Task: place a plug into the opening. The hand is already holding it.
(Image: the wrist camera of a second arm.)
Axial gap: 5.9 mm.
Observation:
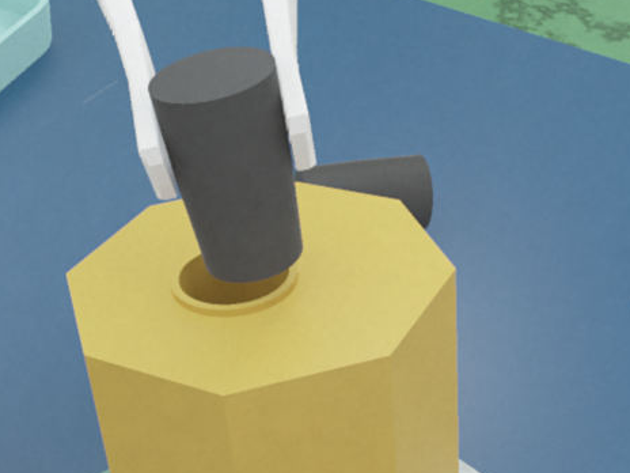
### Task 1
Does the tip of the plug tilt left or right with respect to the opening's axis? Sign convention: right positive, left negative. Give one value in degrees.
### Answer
6
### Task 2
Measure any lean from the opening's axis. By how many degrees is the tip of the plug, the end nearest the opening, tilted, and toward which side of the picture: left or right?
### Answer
6° to the right
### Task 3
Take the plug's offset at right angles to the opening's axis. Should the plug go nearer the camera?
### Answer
No
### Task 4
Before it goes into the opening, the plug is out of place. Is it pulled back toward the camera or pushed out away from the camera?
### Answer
Pulled back
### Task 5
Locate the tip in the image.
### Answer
[254, 254]
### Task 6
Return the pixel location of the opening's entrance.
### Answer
[233, 273]
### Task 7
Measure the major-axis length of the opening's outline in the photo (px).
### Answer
111 px
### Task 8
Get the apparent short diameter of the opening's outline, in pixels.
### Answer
59 px
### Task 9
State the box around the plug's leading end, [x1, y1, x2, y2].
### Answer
[205, 227, 303, 282]
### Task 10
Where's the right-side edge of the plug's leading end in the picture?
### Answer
[303, 243]
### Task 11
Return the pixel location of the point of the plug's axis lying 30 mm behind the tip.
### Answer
[221, 118]
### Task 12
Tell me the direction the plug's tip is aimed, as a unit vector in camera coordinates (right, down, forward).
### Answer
[0.21, 0.84, 0.50]
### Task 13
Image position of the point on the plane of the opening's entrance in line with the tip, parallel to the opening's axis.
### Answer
[257, 279]
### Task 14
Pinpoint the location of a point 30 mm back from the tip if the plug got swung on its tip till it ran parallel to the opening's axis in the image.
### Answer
[237, 115]
